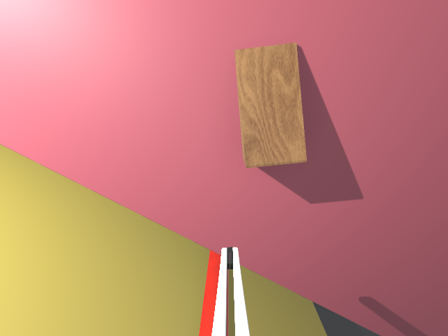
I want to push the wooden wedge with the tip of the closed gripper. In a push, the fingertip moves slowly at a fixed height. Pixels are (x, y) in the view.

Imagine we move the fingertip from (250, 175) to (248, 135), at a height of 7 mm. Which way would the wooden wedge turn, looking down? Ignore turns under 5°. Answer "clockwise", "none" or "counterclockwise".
clockwise
